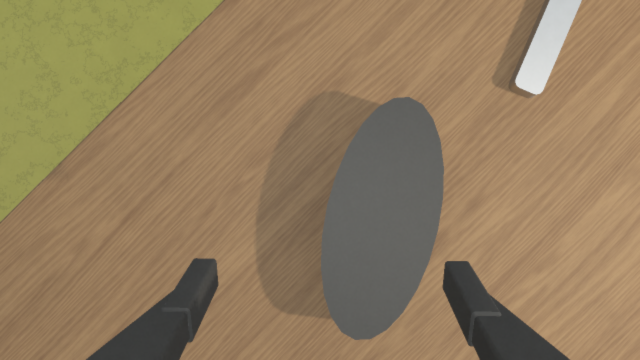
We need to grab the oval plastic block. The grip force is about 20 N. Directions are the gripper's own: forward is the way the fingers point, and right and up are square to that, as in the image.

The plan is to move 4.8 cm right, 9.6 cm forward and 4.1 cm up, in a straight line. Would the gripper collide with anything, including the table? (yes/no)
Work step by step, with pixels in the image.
Path of the gripper's tip: [329, 273] to [432, 95]
Height above the table: 15.3 cm to 7.7 cm
Nothing is in the way.
Answer: no
